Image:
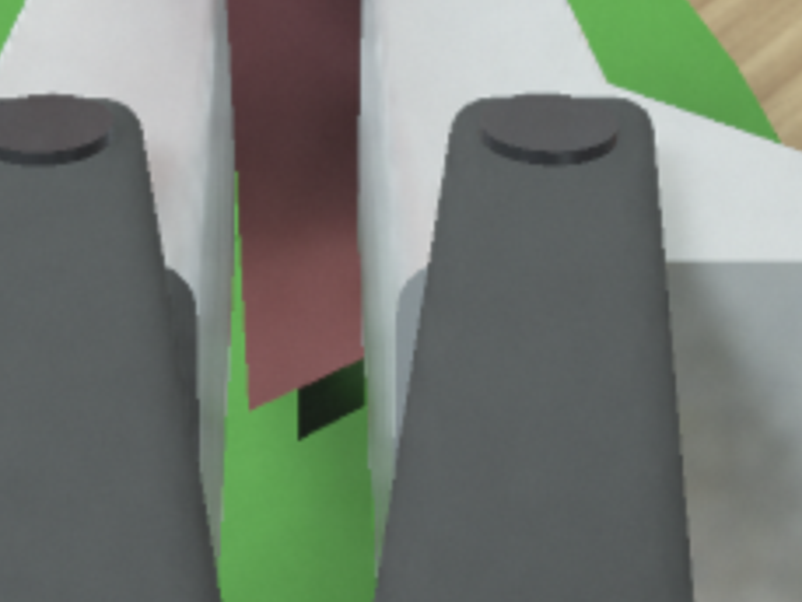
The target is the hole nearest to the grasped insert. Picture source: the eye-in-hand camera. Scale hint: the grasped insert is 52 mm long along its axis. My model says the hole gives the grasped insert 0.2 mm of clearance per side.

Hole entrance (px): [338, 376]
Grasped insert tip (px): [289, 359]
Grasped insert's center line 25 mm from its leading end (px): [279, 38]
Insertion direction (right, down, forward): [0.02, 0.63, 0.78]
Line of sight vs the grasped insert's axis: 38 deg
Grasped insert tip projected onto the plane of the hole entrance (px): [290, 423]
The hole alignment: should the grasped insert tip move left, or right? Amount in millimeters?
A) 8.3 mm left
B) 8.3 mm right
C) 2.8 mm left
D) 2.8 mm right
D
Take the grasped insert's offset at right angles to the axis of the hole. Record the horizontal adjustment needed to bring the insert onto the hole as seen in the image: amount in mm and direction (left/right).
2.8 mm right
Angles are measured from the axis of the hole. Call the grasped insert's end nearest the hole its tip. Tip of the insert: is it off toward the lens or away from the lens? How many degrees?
Toward the lens, 10°
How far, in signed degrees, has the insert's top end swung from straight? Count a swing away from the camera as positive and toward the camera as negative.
+10°
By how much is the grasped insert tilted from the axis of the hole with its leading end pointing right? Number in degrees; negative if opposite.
+1
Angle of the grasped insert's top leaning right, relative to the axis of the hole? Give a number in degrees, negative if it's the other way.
-1
